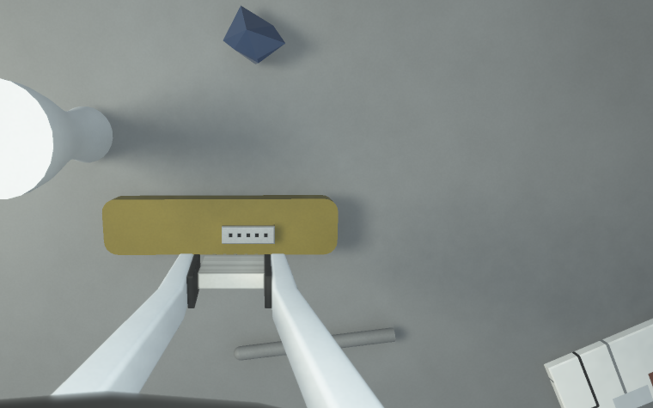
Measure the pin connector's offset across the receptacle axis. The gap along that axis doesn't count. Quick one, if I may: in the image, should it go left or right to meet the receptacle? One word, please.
right
